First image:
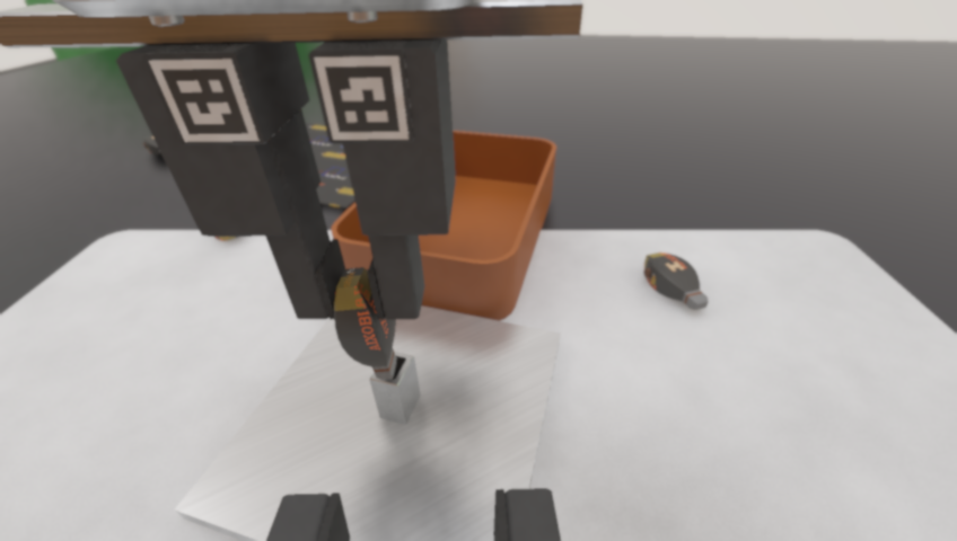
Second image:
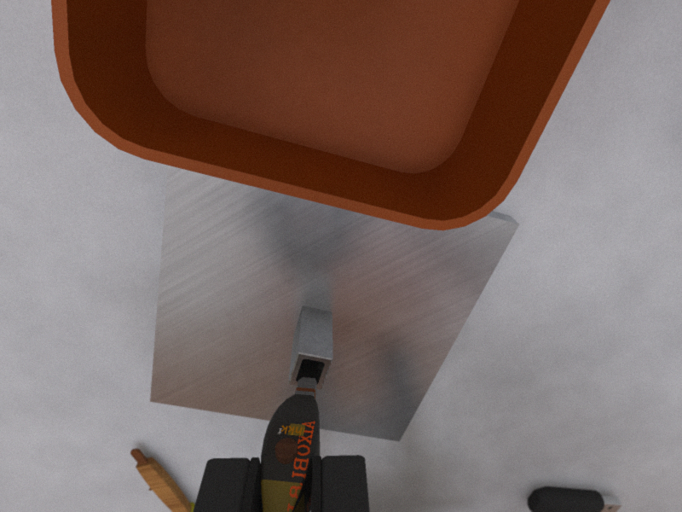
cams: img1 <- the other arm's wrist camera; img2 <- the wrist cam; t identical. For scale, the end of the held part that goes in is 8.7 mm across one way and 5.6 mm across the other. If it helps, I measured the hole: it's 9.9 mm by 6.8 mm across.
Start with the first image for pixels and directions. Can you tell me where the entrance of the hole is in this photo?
(392, 366)

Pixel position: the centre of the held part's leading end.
(388, 372)

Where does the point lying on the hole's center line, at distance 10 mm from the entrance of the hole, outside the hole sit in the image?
(387, 347)

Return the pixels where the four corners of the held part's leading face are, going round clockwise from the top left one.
(384, 365), (395, 364), (392, 379), (380, 379)

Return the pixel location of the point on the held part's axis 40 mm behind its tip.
(351, 280)

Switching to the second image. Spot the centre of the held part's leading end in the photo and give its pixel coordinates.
(309, 385)

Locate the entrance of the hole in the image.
(310, 372)

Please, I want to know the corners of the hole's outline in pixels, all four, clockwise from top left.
(303, 358), (324, 362), (316, 385), (295, 381)

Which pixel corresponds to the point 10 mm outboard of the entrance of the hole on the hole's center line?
(308, 398)

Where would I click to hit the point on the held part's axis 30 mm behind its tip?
(288, 478)

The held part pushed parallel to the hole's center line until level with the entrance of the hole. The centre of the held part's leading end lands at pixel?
(309, 381)

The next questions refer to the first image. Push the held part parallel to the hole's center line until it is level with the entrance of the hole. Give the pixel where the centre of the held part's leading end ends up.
(389, 375)

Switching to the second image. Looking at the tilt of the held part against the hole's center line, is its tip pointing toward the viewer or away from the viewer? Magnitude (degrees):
away, 1°

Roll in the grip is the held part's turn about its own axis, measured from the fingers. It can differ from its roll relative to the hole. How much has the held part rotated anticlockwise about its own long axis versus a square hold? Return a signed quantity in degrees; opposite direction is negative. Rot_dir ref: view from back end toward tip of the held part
0

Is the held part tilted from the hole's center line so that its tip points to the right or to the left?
right

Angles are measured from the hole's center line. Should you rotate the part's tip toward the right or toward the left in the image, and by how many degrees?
Toward the left, 7°

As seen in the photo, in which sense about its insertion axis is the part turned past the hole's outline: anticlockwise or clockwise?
anticlockwise

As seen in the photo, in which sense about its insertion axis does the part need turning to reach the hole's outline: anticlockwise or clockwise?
clockwise

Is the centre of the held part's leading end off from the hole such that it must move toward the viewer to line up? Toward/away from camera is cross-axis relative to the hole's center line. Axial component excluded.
yes

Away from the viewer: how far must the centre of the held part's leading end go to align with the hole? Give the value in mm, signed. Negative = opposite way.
-4
